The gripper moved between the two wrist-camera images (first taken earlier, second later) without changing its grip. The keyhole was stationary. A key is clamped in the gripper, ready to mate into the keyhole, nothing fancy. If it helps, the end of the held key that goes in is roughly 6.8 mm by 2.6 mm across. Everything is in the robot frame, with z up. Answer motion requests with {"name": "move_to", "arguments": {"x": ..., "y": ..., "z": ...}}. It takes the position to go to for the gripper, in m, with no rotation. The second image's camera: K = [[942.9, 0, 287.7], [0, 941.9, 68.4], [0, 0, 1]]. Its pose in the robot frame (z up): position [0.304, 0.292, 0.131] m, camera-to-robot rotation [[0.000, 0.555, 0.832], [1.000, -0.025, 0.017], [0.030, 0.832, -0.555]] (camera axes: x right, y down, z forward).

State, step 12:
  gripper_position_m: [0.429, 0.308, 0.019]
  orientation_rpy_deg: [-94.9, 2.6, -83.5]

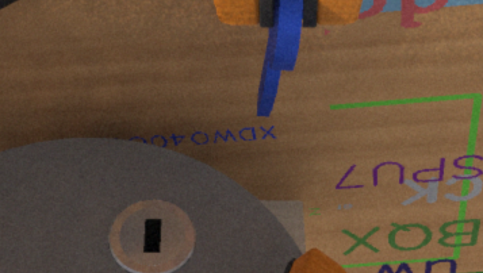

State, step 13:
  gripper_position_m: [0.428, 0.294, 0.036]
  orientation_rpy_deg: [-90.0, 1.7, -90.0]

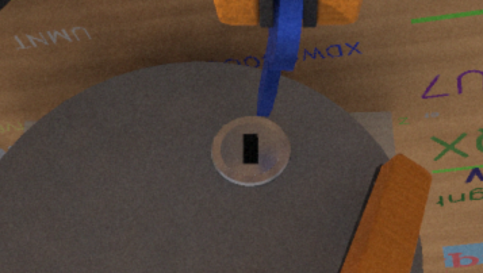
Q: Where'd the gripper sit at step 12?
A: [0.429, 0.308, 0.019]
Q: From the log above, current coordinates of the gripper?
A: [0.428, 0.294, 0.036]
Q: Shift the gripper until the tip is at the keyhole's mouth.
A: {"name": "move_to", "arguments": {"x": 0.437, "y": 0.291, "z": 0.040}}
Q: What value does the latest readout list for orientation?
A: [-90.0, 1.7, -90.0]
